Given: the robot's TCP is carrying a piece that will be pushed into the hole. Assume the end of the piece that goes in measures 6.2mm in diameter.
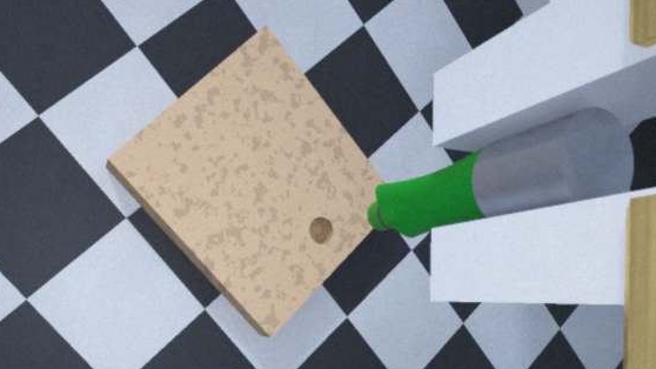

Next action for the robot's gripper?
It's lined up and straight, so push it straight in.
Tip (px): (379, 215)
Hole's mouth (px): (321, 230)
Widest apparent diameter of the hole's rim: 27 px
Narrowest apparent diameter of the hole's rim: 24 px
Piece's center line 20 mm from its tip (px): (452, 197)
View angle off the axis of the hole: 30°
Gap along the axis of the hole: 2.41 cm
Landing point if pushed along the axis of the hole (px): (321, 230)
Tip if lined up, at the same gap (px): (379, 215)
